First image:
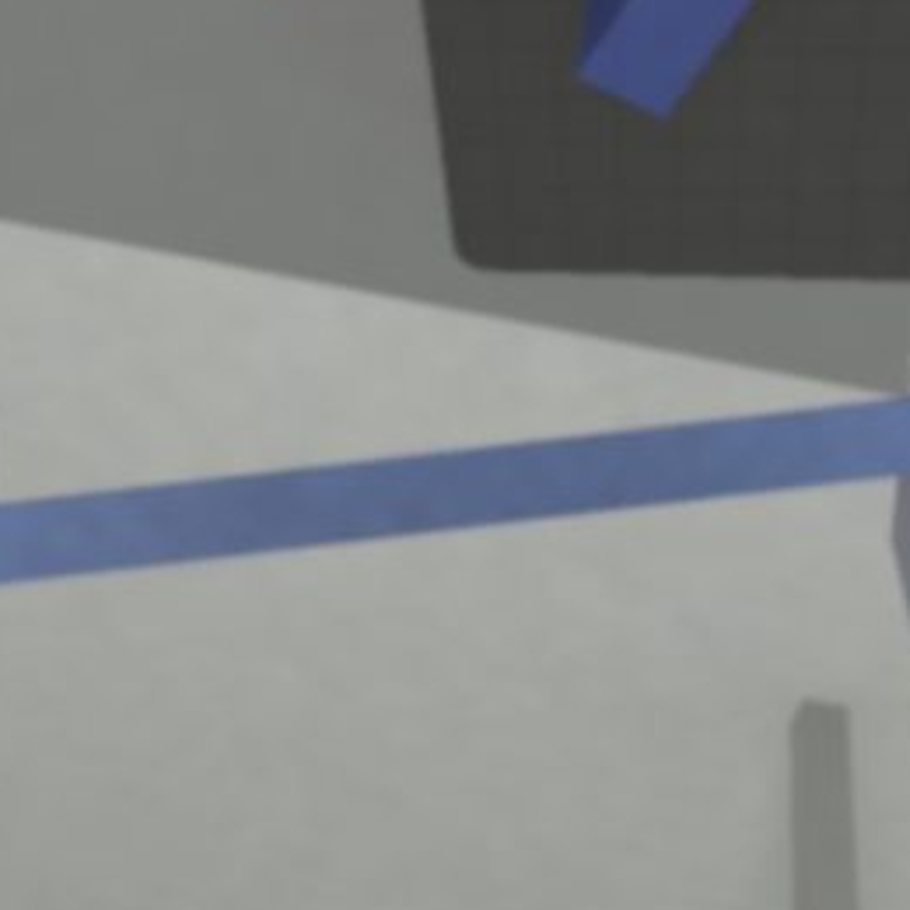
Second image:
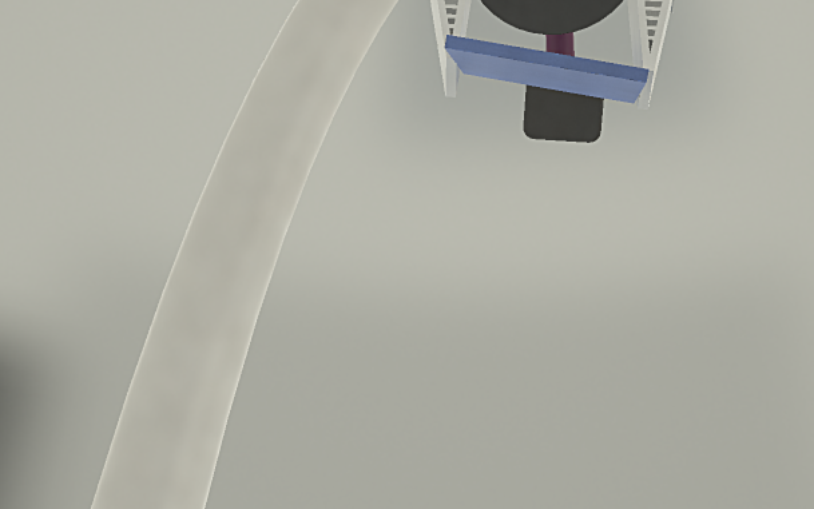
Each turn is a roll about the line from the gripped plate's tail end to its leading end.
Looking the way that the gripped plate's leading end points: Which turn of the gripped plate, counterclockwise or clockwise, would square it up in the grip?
Clockwise
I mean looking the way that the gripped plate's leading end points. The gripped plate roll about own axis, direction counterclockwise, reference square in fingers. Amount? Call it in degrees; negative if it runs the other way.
7
